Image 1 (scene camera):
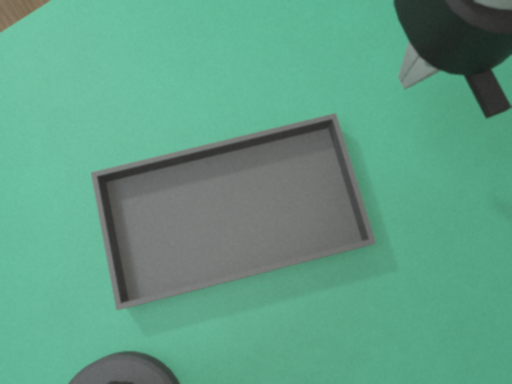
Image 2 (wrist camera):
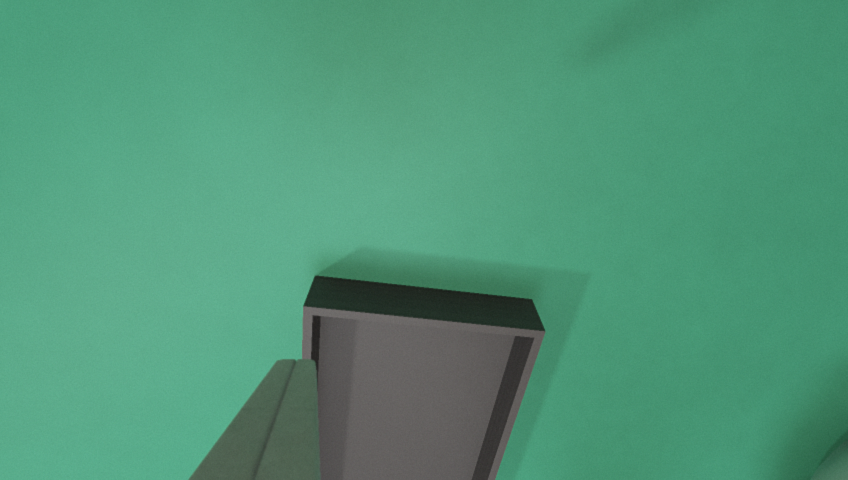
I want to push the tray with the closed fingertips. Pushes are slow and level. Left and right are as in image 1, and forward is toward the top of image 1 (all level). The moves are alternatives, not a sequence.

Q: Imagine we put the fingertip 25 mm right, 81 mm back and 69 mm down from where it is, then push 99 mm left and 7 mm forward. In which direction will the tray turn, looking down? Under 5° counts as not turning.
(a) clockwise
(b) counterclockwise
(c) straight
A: c

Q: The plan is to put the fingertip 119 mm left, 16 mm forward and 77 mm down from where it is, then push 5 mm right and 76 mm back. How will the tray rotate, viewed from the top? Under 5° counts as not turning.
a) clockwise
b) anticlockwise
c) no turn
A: c

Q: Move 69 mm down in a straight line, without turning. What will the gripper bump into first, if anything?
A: Nothing
